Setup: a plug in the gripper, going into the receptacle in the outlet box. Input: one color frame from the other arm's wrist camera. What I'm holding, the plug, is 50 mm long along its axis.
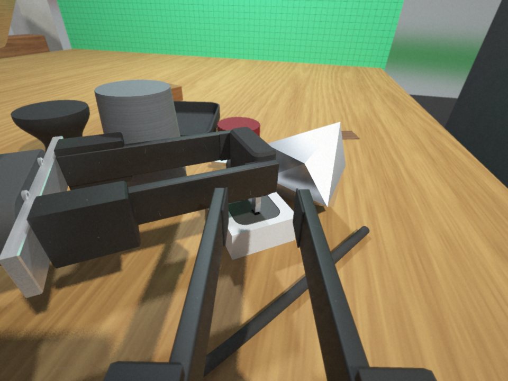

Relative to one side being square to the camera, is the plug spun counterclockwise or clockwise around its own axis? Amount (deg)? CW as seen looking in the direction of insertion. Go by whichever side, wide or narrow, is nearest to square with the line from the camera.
25° counterclockwise

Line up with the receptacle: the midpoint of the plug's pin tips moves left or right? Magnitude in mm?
0.1 mm left

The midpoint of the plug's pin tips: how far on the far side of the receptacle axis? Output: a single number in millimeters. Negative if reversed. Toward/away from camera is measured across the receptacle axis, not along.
0.1

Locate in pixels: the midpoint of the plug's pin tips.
[249, 201]

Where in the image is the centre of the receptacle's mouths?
[249, 203]

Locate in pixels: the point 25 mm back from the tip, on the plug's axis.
[250, 172]

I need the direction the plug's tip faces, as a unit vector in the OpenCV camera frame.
[-0.02, 0.83, 0.55]

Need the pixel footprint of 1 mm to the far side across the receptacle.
0.8

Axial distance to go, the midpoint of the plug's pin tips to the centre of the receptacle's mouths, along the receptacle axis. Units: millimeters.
1.9 mm

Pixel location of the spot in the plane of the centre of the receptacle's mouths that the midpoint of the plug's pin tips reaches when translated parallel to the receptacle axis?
[249, 203]
